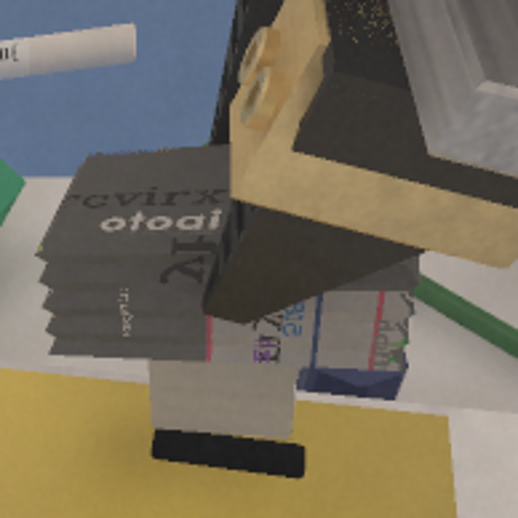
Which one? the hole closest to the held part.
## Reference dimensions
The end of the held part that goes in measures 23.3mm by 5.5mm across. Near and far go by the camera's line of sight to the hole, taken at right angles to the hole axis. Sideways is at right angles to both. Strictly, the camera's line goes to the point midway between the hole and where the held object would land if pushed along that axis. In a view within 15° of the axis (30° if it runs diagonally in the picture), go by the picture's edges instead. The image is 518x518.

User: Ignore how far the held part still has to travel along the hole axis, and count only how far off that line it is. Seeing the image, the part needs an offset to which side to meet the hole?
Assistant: The right
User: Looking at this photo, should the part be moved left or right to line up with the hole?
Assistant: It should be moved right.
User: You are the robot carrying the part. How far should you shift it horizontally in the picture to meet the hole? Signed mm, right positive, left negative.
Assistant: +1.8 mm
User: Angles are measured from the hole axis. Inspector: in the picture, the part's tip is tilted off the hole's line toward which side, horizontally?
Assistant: Right
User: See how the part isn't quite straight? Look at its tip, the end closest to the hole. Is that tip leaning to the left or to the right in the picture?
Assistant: Right
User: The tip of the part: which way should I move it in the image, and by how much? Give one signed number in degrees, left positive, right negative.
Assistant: 7°
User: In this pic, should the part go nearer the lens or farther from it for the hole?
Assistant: Nearer
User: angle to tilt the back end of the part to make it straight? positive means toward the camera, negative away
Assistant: +6°
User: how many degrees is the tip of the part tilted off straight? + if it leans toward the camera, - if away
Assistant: +6°
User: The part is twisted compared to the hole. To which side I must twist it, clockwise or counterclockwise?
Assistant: Counterclockwise
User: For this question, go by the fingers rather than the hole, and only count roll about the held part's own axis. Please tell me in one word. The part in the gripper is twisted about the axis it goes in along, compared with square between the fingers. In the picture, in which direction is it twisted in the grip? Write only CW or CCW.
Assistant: CW
